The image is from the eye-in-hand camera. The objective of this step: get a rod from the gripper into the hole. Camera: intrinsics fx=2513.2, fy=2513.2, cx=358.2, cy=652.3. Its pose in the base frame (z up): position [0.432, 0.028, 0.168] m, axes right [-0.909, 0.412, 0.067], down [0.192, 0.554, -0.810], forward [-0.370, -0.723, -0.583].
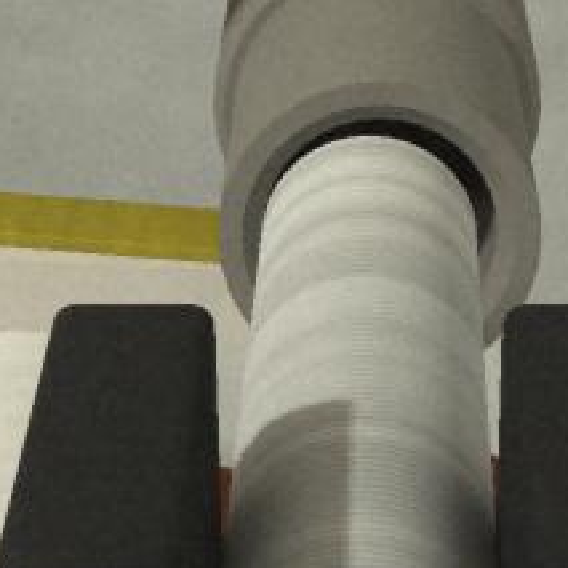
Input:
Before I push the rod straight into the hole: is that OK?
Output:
Not yet. Move the rod 4.3 mm away from the viewer. Then slide it straight in.
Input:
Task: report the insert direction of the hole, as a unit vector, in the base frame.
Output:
[-0.42, -0.90, -0.09]
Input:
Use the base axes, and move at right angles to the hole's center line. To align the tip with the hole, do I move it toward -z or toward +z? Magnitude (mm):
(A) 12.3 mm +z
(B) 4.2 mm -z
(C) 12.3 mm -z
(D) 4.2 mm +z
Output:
B
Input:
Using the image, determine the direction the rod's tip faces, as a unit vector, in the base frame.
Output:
[-0.43, -0.90, -0.06]
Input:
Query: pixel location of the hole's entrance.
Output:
[379, 239]
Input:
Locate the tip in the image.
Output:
[369, 238]
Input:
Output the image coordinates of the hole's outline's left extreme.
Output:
[261, 241]
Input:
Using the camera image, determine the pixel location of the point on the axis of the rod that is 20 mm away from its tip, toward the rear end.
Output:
[364, 396]
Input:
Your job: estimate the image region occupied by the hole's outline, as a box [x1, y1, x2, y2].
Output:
[262, 126, 497, 347]
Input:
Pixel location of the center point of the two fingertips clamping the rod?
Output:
[358, 540]
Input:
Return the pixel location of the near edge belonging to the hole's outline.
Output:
[378, 125]
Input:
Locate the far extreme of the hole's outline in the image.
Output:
[381, 348]
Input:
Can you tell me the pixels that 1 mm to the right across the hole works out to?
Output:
16.5
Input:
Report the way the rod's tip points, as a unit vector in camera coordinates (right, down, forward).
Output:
[0.01, -0.53, 0.85]
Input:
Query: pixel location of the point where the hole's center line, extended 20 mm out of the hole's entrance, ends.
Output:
[382, 375]
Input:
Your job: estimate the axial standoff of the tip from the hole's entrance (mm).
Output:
10.8
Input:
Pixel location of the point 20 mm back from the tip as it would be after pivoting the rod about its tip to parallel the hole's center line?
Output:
[370, 386]
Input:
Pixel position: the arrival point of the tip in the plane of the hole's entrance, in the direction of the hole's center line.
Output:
[368, 172]
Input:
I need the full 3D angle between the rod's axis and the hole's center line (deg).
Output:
2
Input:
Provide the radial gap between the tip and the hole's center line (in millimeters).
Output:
4.3
